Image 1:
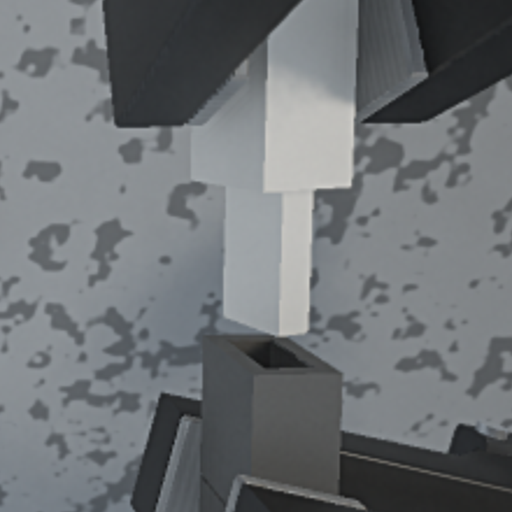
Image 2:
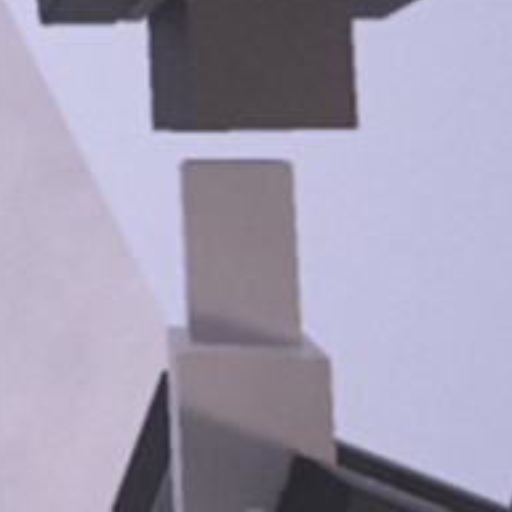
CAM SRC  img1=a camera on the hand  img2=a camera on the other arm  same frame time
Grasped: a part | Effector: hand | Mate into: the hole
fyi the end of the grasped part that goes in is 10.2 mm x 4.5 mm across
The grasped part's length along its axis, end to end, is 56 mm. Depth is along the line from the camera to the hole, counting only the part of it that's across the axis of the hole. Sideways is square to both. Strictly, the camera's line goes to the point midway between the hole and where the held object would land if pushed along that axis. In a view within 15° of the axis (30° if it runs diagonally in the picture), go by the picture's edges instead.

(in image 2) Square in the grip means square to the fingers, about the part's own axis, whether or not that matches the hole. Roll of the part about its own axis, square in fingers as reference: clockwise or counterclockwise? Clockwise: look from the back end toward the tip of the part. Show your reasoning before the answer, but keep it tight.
Across its tip, its midline runs from [183, 160] to [286, 160]
Square in the fingers, that would run from [186, 161] to [281, 159]
So it's rolled about 18° counterclockwise
Answer: Counterclockwise

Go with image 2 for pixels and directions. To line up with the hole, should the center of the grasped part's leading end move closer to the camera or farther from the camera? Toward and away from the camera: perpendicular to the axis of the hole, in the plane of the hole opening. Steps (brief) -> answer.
Image 2: tip at [234, 160], hole at [250, 130]
Image 1: tip at [263, 324], hole at [268, 352]
Let g be the gap along the axis, d the offset away from image 2's camera, and s the offset to the right in image 2
s ≈ -1.7 mm
In image 2 it looks 3.0 mm out along the axis: 1.0 g - 0.02 d = 3.0
In image 1 it looks -0.6 mm across the axis (right is positive): -0.66 d + 0.76 s = -0.6
Solving: g = 3.0 mm, d = -1.0 mm
Answer: Farther

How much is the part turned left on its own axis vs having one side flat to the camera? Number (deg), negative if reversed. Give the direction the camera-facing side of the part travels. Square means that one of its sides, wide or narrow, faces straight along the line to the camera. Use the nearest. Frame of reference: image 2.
-7

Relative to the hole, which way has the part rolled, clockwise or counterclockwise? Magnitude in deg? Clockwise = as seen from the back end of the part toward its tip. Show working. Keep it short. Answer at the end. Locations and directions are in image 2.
Across its tip, its midline runs from [183, 160] to [286, 160]
Matched to the hole, that would run from [186, 161] to [281, 159]
So it's rolled about 18° counterclockwise
Answer: Counterclockwise, 18 degrees
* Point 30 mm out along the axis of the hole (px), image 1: [275, 113]
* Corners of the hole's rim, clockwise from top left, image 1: [228, 340], [270, 339], [311, 366], [265, 367]
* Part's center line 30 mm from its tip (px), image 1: [270, 88]
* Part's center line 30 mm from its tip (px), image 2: [247, 461]
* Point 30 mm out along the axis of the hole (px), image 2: [265, 428]
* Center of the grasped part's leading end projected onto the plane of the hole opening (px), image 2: [232, 130]
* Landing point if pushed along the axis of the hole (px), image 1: [263, 348]
